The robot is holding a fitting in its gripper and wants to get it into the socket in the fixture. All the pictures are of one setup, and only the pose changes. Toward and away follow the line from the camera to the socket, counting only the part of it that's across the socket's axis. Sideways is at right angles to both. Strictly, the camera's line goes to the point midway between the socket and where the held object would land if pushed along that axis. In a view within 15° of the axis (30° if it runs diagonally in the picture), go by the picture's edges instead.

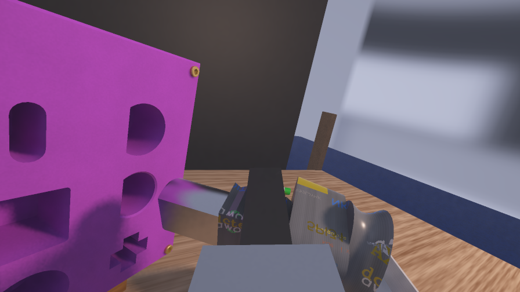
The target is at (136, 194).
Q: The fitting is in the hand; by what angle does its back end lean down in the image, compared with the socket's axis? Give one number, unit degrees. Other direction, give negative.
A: -10

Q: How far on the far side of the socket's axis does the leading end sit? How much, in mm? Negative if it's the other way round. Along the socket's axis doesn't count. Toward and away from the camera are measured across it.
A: -11.6

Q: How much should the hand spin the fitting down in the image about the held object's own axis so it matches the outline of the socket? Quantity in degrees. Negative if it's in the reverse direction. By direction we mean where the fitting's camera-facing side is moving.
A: -21
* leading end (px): (169, 203)

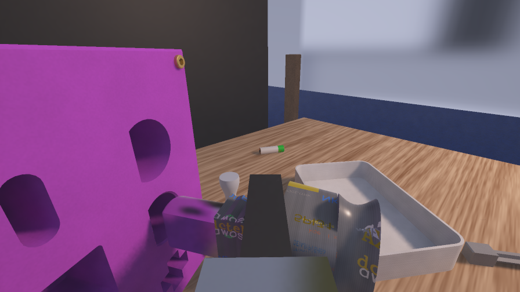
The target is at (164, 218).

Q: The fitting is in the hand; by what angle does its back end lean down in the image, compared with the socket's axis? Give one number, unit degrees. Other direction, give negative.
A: 0

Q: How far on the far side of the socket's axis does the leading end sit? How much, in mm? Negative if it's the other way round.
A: 0.0

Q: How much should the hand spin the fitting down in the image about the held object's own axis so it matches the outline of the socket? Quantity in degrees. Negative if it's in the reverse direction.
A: 0
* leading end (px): (174, 220)

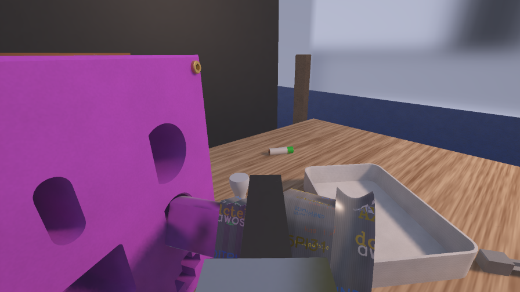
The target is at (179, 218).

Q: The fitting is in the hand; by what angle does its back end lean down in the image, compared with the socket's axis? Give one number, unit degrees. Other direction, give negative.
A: -1

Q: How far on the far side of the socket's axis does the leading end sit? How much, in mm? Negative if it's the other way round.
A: -2.7

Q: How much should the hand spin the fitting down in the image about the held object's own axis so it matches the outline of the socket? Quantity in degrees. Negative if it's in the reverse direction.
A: 26
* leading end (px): (176, 219)

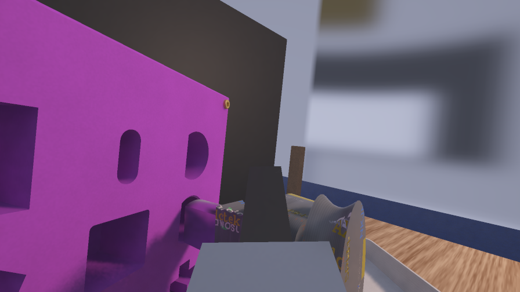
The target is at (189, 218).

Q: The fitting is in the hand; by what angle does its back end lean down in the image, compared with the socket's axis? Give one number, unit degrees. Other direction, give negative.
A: 5

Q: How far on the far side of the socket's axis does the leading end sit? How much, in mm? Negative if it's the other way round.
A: 0.0

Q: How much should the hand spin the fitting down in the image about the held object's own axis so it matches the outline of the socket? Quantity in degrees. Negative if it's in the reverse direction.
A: -1
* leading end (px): (194, 220)

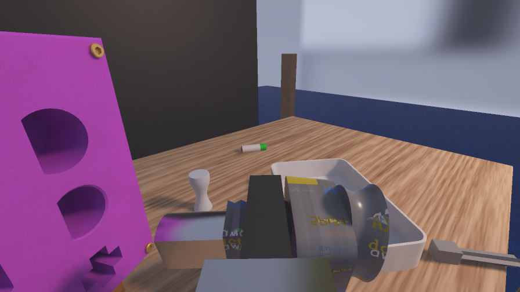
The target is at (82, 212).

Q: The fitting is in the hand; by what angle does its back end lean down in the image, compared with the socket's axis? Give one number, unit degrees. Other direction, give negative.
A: -13

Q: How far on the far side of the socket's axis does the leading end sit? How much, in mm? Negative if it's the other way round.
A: 3.5

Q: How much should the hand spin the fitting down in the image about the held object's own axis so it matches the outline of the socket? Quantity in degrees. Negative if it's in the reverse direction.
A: -12
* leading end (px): (165, 241)

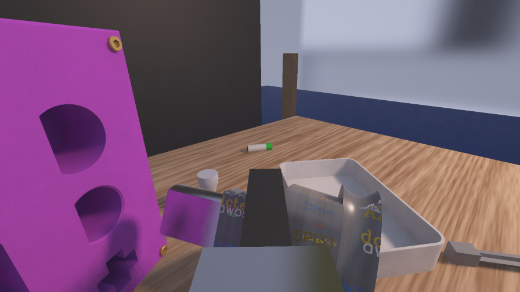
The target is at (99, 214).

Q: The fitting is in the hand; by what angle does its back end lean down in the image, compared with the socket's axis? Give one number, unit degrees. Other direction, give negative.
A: 3

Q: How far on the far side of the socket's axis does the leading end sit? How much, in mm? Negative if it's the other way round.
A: 9.8

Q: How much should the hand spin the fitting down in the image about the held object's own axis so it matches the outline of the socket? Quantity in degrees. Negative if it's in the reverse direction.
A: 27
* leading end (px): (172, 208)

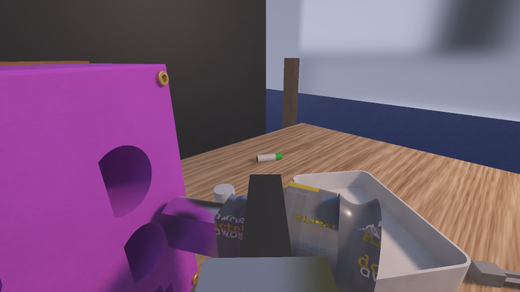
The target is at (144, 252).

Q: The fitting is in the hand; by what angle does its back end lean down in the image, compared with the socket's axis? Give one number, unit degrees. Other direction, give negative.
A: 0

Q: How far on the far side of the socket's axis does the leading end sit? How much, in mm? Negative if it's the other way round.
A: 5.2

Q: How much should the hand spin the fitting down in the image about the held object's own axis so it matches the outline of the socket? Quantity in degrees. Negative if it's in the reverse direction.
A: -1
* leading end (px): (174, 220)

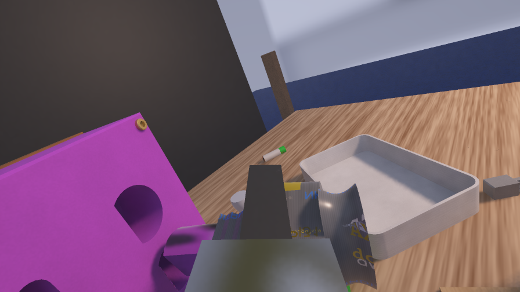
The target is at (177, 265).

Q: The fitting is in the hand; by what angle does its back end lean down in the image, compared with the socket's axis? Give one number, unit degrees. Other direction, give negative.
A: 2

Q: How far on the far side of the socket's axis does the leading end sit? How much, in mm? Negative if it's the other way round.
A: -7.8

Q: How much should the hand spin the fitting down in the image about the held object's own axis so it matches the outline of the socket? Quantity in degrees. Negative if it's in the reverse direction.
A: -12
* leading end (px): (180, 252)
